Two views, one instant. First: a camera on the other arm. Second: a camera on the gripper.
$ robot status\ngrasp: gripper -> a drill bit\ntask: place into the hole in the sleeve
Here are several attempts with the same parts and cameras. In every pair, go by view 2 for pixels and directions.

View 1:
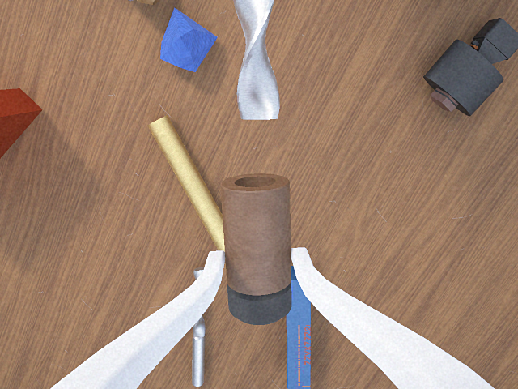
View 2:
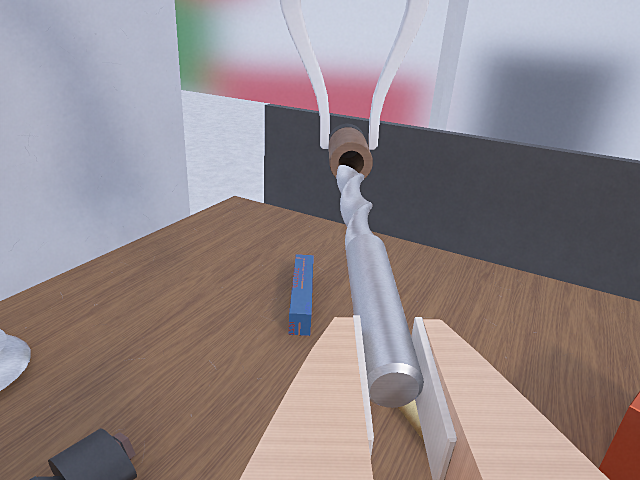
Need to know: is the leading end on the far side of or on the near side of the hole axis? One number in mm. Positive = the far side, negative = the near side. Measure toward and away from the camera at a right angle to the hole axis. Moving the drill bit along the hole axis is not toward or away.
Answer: -1.3
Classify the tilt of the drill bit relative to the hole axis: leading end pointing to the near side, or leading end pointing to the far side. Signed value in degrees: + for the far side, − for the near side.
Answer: -2.0
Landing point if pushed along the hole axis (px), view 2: (347, 161)
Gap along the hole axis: 19.6 mm

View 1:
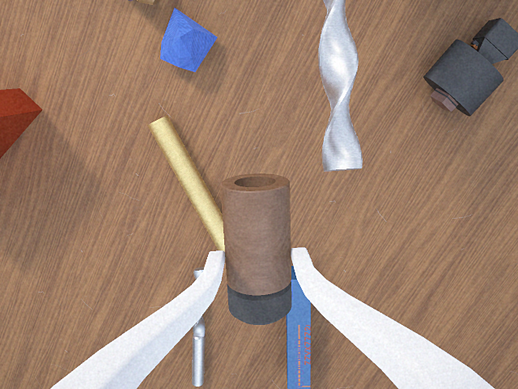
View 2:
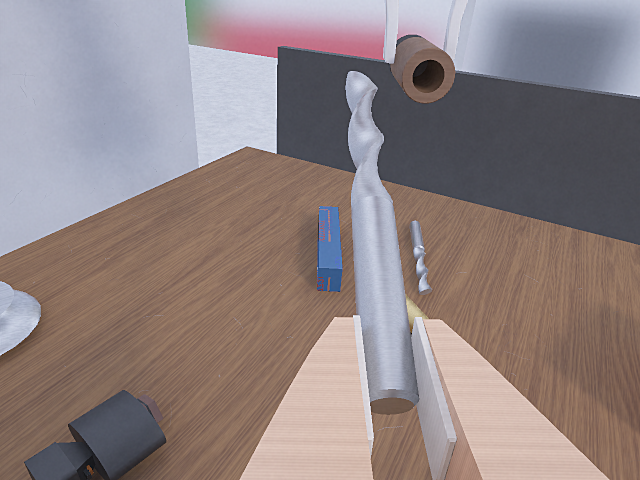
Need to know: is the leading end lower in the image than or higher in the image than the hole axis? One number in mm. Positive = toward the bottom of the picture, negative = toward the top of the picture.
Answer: +1.1
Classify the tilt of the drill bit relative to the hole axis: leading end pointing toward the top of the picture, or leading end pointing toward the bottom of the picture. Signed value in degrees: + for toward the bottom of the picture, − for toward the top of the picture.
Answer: -18.5
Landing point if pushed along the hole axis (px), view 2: (360, 79)
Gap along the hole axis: 2.4 mm

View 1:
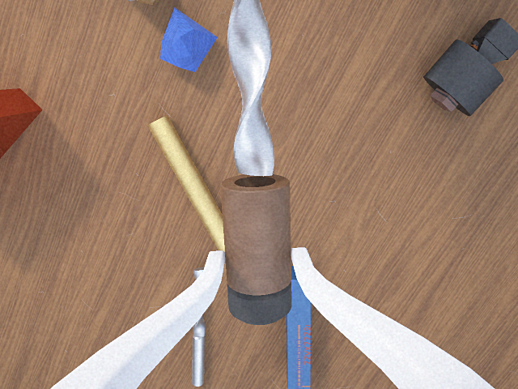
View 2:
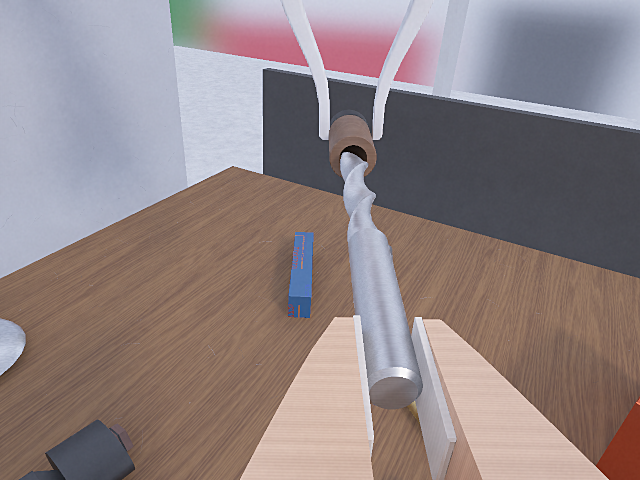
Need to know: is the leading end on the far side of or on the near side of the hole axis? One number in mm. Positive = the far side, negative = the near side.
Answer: 0.0
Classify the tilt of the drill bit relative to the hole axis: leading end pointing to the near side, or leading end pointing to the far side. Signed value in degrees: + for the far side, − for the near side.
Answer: 0.0
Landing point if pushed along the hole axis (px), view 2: (353, 158)
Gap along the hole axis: 2.7 mm

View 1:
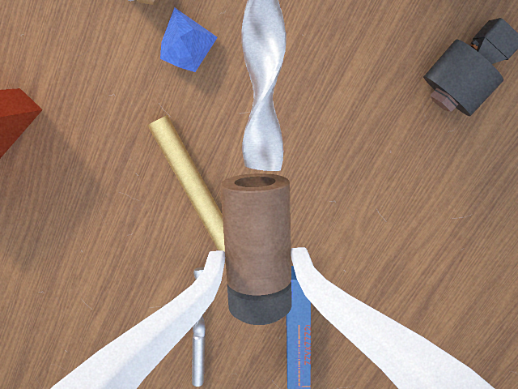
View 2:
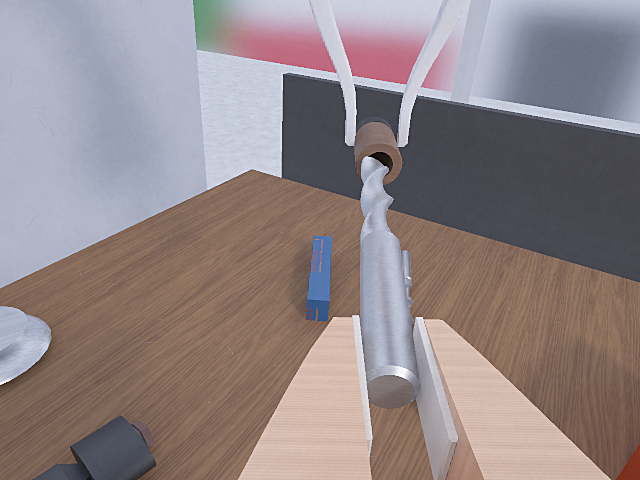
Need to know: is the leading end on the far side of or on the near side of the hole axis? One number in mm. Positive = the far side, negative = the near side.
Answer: -2.1
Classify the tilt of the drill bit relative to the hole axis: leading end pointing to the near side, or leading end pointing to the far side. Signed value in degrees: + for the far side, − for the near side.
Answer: +1.2
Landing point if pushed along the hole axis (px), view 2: (373, 161)
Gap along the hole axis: 4.7 mm
